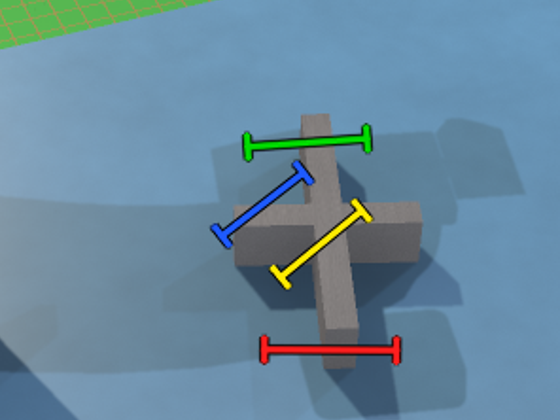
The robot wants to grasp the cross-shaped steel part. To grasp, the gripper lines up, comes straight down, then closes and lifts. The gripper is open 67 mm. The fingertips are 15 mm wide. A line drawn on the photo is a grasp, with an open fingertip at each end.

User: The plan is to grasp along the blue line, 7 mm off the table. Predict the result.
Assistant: A finger hits the cross-shaped steel part on the way in.
